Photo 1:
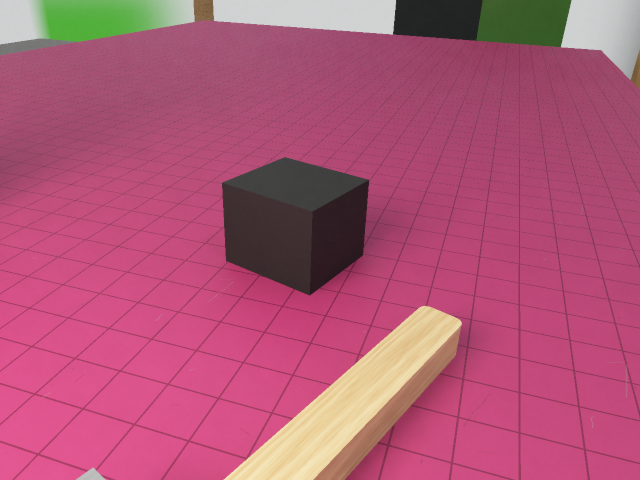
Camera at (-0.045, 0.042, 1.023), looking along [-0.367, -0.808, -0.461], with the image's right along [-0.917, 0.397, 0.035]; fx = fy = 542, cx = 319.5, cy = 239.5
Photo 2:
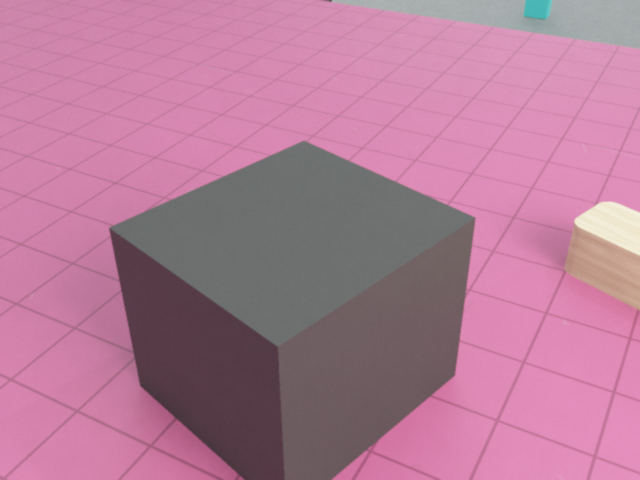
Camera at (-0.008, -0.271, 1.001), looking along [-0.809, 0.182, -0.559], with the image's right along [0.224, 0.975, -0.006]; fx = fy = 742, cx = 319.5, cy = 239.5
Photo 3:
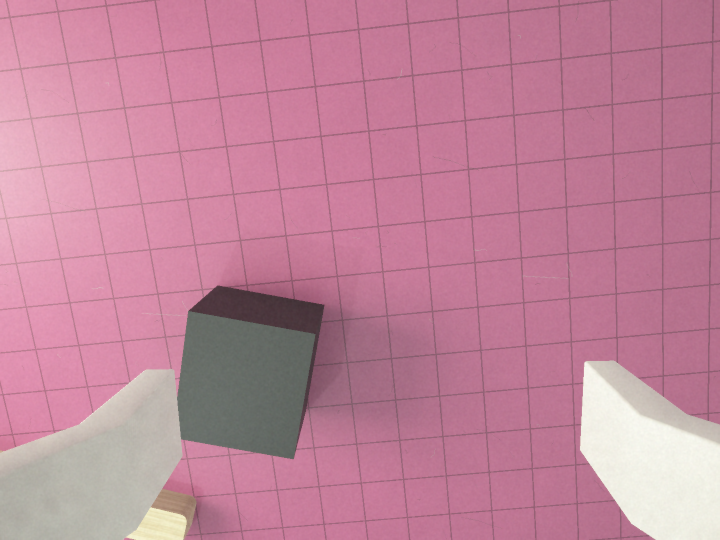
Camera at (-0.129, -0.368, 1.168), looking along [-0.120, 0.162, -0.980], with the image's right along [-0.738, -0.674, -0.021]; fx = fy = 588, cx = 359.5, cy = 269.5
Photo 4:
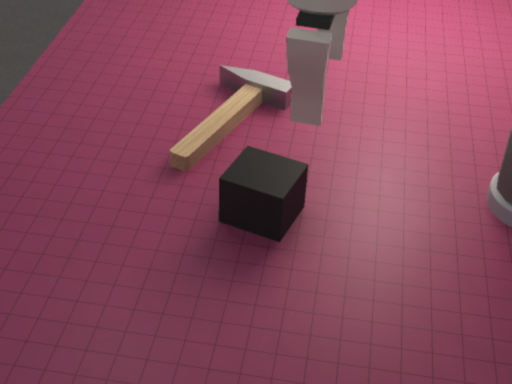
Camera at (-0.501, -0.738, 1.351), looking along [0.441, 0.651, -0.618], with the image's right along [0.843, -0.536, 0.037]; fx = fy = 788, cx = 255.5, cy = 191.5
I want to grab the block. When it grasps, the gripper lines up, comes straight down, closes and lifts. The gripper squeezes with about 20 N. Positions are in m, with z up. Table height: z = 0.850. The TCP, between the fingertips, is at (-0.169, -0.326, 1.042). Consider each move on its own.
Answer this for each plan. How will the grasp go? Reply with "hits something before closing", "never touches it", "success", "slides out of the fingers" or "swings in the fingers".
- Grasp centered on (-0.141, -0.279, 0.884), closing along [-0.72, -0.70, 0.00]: slides out of the fingers
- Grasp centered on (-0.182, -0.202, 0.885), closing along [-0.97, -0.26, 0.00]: slides out of the fingers
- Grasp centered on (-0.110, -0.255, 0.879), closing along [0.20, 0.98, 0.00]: slides out of the fingers
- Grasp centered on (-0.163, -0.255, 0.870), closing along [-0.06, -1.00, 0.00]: hits something before closing
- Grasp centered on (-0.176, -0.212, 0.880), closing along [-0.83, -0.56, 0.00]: success
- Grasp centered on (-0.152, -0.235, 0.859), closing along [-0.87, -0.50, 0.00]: success
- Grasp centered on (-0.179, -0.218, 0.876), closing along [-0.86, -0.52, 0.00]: success
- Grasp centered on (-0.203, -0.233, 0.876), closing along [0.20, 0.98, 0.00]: slides out of the fingers
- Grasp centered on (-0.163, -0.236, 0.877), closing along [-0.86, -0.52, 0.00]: success
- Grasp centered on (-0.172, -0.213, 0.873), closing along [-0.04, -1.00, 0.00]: hits something before closing
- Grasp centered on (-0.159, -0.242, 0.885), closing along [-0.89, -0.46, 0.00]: success
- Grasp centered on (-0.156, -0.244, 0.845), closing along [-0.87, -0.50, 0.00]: hits something before closing
